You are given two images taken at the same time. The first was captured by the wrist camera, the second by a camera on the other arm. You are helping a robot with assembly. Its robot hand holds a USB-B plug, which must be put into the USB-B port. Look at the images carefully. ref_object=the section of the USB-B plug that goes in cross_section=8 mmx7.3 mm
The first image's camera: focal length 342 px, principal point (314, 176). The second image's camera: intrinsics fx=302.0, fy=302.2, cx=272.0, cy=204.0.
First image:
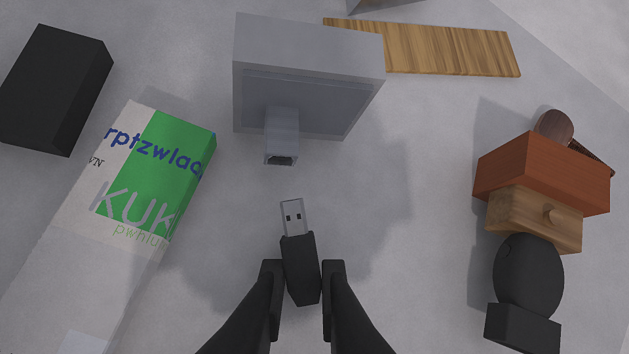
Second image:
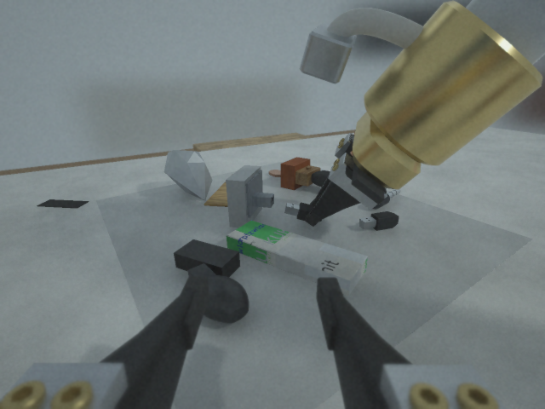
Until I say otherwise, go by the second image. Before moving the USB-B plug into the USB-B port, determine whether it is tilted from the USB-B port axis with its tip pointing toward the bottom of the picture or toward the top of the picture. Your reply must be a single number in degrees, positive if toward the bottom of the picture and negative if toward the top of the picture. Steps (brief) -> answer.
Tip at (285, 207)
20 mm back along its center line: (306, 212)
If it were straight, that would be at (307, 209)
The difference has a component of 3.1 px toward the bottom of the picture
At about 1.11 px/mm, that's 3.1 / 1.11 = 2.8 mm
Its tail end leans asin(2.8 / 20) = 8° that way, so its tip points toward the top of the picture
So: -8
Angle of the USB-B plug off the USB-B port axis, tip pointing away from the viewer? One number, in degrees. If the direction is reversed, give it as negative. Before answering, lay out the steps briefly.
If it were straight, the USB-B plug would be seen about 78° from end-on
It's seen about 95° from end-on
Its tail end leans 95 - 78 = 17° away from the viewer, so its tip points toward the viewer
So: -17
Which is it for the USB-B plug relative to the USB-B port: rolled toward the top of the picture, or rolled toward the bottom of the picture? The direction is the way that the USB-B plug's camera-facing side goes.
Down
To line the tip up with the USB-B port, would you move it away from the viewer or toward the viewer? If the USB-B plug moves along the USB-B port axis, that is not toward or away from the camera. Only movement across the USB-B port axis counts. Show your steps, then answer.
The second image: tip at (285, 207), USB-B port at (272, 200)
The first image: tip at (291, 199), USB-B port at (280, 160)
Let g be the gap along the axis, d the offset away from the second image's camera, and s the offset downward in the second image
s ≈ 4.9 mm
In the second image it looks 12.4 mm out along the axis: 0.97 g + 0.26 d = 12.4
In the first image it looks 3.8 mm across the axis (right is positive): 0.86 d - 0.51 s = 3.8
Solving: g = 10.8 mm, d = 7.3 mm
So: Toward
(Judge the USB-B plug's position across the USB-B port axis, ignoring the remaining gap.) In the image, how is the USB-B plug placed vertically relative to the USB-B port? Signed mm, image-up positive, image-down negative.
-4.9 mm
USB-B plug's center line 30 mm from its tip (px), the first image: (305, 288)
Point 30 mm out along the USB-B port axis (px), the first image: (278, 254)
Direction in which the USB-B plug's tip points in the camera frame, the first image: [-0.16, -0.99, 0.03]
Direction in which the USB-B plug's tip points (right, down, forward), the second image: [-0.97, -0.23, -0.04]
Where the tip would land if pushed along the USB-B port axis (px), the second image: (274, 206)
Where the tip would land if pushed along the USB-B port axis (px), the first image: (291, 169)
